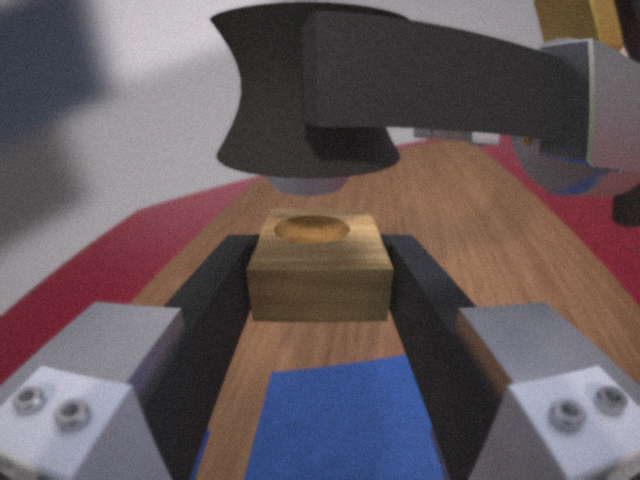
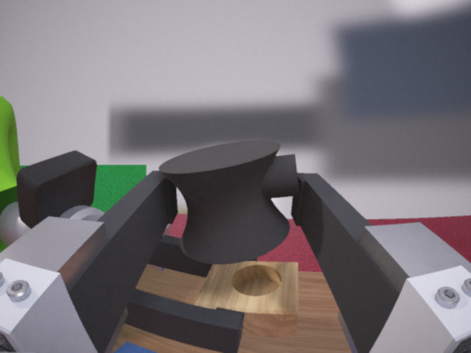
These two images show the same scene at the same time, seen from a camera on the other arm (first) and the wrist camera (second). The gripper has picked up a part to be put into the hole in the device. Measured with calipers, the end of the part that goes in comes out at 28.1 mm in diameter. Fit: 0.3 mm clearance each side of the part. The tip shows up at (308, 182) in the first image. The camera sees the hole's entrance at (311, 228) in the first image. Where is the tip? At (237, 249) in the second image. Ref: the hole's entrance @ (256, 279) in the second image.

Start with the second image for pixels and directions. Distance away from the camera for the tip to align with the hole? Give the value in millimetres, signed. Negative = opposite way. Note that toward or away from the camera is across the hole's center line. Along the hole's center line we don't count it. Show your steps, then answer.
The second image: tip at (237, 249), hole at (256, 279)
The first image: tip at (308, 182), hole at (311, 228)
Let g be the gap along the axis, d the offset away from the second image's camera, and s the offset to the right in the second image
s ≈ -9.3 mm
In the second image it looks 17.0 mm out along the axis: 0.77 g + 0.64 d + 0.03 s = 17.0
In the first image it looks -1.1 mm across the axis (right is positive): -0.99 d - 0.17 s = -1.1
Solving: g = 20.2 mm, d = 2.7 mm
So: -2.7
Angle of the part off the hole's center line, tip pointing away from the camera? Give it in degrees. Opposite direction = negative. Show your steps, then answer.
If it were straight, the part would be seen about 57° from end-on
It's seen about 58° from end-on
Its tail end leans 58 - 57 = 1° away from the camera, so its tip points towards the camera
So: -1
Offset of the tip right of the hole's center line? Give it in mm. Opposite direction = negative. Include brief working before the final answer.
Tip at (237, 249), hole at (256, 279)
Gap along the axis ≈ 20.2 mm
Pushed straight in, it lands at (240, 277)
Its miss has a component of 16.2 px left
Scale that way ≈ 1.74 px/mm
Offset = 16.2 / 1.74 = 9.3 mm
So: -9.3
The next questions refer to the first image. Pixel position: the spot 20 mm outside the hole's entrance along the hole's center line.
(311, 176)
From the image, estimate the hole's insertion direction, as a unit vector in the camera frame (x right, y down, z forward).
[0.00, 0.91, 0.40]
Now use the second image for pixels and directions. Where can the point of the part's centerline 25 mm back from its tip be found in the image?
(229, 207)
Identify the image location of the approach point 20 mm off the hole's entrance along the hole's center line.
(255, 250)
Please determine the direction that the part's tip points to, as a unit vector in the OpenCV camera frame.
[0.17, 0.94, 0.28]
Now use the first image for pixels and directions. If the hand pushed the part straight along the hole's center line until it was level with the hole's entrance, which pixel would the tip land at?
(308, 238)
